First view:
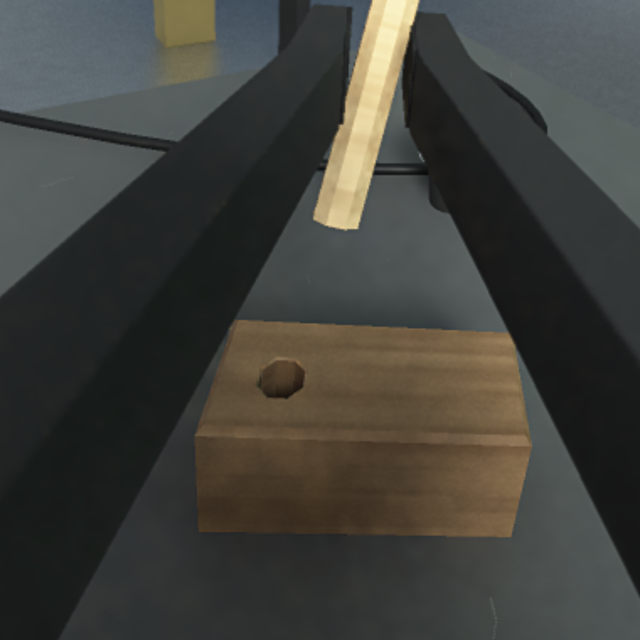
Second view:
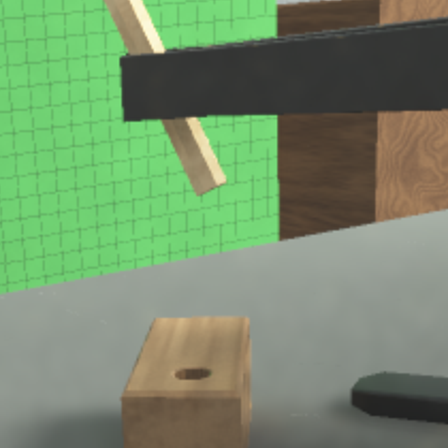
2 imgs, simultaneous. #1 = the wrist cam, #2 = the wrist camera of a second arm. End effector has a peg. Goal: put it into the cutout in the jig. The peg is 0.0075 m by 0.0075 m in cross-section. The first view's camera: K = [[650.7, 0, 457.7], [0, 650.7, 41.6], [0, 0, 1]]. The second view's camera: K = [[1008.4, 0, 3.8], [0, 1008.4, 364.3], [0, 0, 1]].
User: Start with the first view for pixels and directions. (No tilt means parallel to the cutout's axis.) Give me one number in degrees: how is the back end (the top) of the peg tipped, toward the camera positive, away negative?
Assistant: -23°

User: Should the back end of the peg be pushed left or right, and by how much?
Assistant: Left, 13°

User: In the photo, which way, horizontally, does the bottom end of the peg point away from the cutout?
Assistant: Left

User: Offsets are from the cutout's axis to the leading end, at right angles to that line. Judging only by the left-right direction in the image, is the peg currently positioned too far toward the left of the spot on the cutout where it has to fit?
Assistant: No

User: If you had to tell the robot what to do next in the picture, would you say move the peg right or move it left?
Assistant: I'd say move it left.

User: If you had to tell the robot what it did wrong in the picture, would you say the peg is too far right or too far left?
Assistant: I'd say it's too far right.

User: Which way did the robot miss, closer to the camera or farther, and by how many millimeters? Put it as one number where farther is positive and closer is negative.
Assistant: -6 mm

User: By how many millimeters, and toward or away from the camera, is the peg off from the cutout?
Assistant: 6 mm toward the camera.

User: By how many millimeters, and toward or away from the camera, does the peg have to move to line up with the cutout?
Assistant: 6 mm away from the camera.
